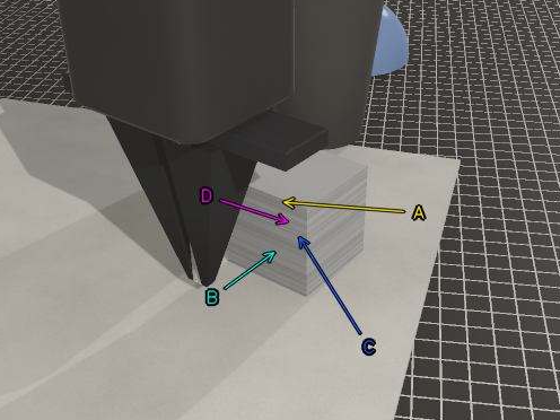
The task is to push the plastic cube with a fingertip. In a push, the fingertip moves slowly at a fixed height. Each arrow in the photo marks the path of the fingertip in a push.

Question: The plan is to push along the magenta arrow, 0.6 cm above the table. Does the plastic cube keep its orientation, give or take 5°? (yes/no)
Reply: no
